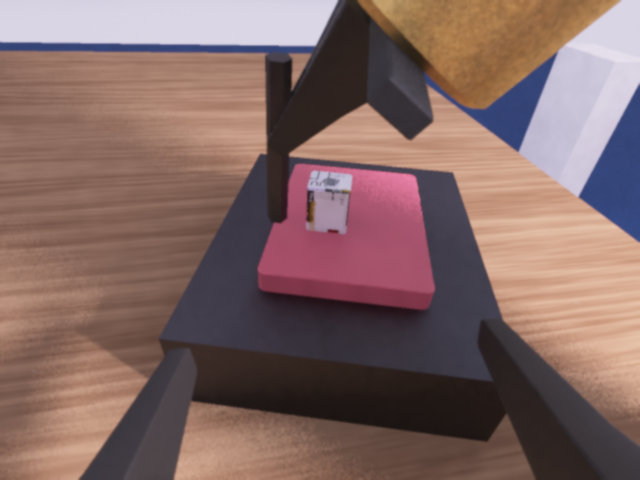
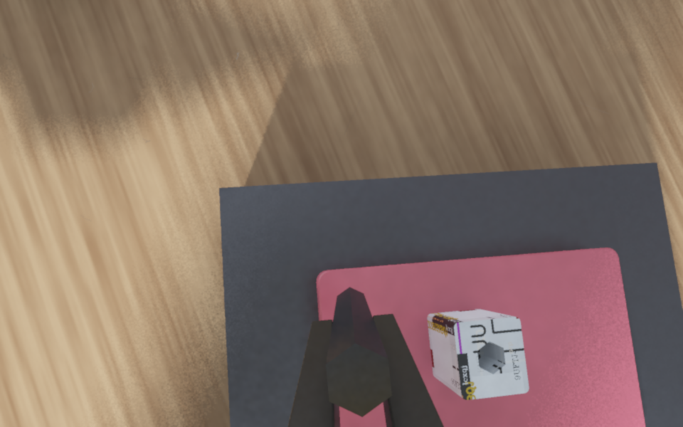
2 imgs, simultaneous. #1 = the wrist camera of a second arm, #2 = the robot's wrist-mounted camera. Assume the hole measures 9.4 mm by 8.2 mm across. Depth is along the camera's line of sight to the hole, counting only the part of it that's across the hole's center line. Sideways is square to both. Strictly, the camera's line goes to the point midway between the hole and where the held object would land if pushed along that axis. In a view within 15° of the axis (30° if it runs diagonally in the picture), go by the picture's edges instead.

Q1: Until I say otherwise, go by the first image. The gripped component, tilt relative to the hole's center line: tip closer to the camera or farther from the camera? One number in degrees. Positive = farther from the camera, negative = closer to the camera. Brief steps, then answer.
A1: If it were straight, the gripped component would be seen about 55° from end-on
It's seen about 48° from end-on
Its rear end leans 55 - 48 = 7° closer to the camera, so its tip points farther from the camera
Final answer: 7
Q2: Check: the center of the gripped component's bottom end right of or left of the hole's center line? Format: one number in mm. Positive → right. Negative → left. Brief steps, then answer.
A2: Tip at (277,217), hole at (330,181)
Gap along the axis ≈ 2.6 mm
Pushed straight in, it lands at (277,222)
Its miss has a component of 51.2 px left
Scale that way ≈ 2.08 px/mm
Offset = 51.2 / 2.08 = 24.6 mm
Final answer: -24.6
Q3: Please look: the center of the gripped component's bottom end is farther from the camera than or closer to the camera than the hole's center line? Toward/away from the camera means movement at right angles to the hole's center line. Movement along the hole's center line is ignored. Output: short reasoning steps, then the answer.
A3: The first image: tip at (277,217), hole at (330,181)
The second image: tip at (351,302), hole at (491,357)
Let g be the gap along the axis, d the offset away from the first image's camera, and s the offset to the right in the first image
s ≈ -24.6 mm
In the first image it looks -16.8 mm out along the axis: 0.87 g + 0.49 d + 0.03 s = -16.8
In the second image it looks 1.9 mm across the axis (down is positive): -0.58 d + 0.81 s = 1.9
Solving: g = 2.7 mm, d = -37.6 mm
Final answer: Closer
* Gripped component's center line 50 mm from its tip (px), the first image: (278,109)
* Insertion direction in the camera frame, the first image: [-0.05, 0.79, 0.61]
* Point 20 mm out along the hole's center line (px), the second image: (529,374)
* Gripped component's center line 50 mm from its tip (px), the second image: (355,345)
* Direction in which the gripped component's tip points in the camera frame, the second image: [0.02, 0.07, 1.00]
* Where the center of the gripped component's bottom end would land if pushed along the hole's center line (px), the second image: (349,301)
